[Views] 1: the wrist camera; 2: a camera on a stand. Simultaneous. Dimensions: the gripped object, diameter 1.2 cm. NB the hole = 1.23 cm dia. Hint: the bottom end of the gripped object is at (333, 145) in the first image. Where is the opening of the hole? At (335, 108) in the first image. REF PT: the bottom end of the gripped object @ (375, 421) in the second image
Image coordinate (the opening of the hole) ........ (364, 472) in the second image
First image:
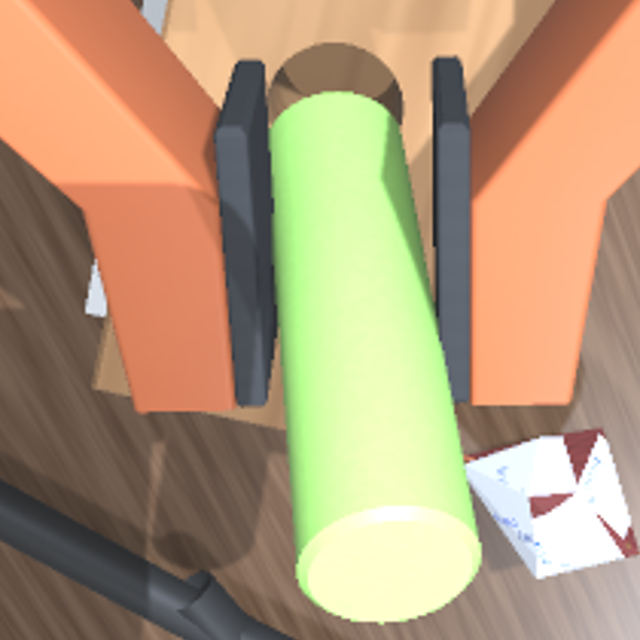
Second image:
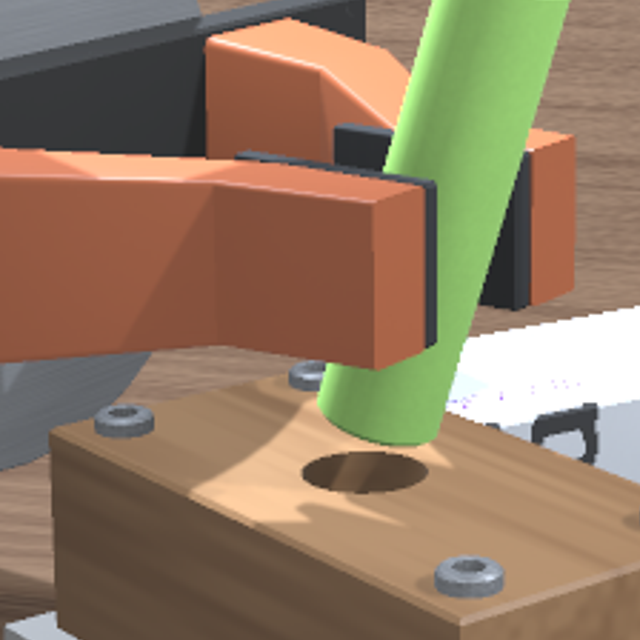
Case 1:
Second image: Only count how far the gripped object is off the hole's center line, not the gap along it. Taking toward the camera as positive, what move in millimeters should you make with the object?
-0.8 mm
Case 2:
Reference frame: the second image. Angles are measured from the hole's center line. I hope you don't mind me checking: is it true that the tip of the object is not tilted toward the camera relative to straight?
Yes
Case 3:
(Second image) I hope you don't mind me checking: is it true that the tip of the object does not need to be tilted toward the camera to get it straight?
No
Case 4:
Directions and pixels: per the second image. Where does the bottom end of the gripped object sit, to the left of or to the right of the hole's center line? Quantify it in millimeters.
Right, 1.1 mm
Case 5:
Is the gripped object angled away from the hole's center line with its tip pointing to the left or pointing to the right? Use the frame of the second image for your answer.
Left
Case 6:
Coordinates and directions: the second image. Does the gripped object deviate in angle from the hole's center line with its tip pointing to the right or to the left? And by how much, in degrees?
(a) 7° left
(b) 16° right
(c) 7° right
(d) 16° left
d
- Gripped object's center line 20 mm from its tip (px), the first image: (354, 301)
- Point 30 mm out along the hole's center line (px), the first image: (320, 254)
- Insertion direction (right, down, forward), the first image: [-0.02, -0.46, 0.89]
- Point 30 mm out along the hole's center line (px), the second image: (361, 167)
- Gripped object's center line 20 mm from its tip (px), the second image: (432, 230)
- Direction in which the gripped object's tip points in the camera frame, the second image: [-0.28, 0.91, 0.30]
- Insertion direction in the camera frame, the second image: [0.00, 0.97, 0.25]
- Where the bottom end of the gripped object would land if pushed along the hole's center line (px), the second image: (376, 474)
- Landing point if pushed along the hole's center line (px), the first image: (335, 123)
